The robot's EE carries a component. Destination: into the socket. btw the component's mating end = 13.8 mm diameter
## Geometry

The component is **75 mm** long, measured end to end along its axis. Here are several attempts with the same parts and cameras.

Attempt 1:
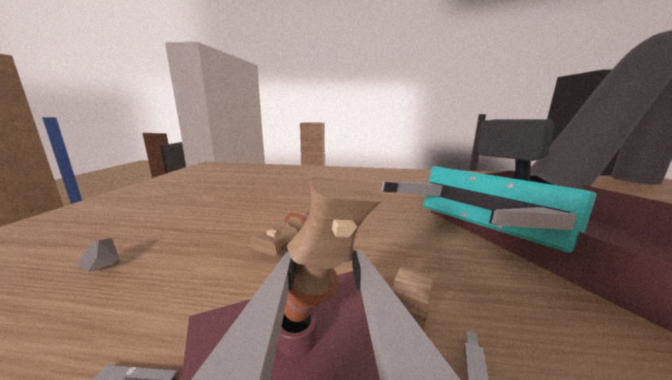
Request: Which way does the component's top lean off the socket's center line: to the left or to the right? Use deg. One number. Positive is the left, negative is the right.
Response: -17
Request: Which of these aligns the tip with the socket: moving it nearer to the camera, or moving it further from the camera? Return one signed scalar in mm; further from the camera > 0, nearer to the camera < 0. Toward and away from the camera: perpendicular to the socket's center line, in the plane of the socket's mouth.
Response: -1.7
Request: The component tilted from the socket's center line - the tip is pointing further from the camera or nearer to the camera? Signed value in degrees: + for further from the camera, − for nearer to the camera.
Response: 13

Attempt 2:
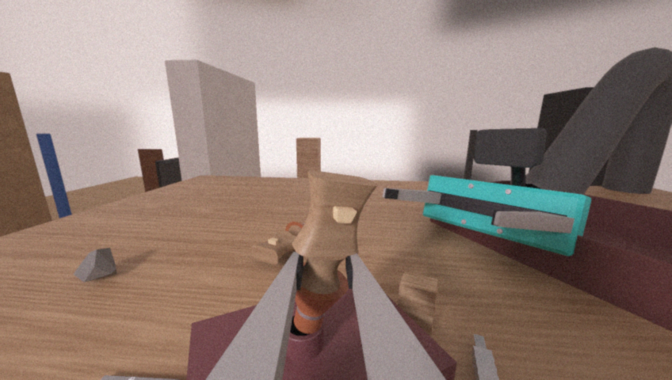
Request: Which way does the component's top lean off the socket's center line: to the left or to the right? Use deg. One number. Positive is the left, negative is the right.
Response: -13
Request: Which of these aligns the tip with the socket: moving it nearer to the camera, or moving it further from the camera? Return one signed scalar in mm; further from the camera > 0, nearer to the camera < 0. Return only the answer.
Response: 3.9
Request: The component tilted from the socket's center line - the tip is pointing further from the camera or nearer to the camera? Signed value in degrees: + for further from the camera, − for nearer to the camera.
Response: 2

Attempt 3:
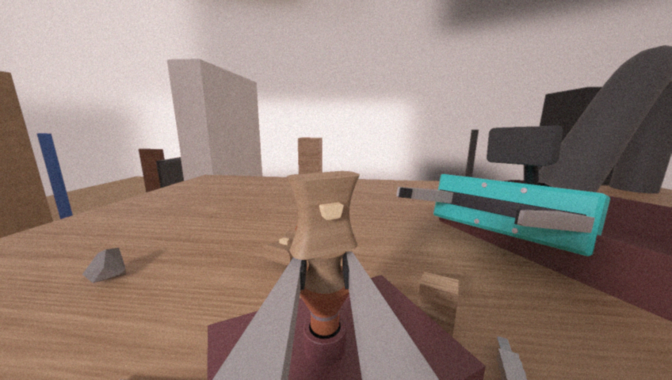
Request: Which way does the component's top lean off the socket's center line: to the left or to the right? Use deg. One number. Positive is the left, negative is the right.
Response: 0
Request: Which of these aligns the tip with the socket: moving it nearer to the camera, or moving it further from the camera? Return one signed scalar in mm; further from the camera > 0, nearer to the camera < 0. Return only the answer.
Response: 0.0
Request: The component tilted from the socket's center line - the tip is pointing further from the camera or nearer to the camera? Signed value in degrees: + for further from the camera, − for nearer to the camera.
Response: 0

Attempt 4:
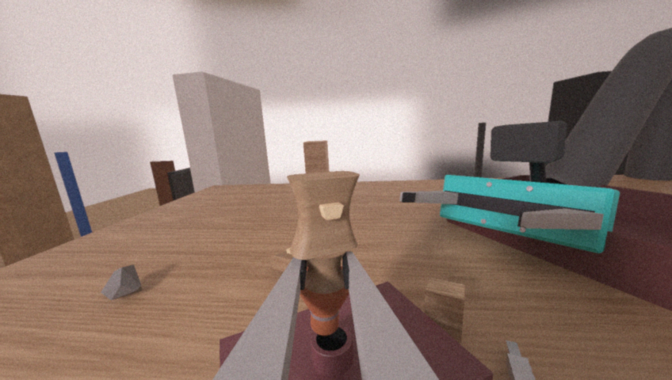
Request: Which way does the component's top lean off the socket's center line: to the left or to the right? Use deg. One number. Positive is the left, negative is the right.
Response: -3
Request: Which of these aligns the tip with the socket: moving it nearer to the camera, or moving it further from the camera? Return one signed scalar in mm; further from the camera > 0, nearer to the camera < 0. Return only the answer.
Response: 0.6
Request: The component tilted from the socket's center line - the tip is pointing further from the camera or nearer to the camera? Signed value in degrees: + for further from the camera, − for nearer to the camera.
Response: 1
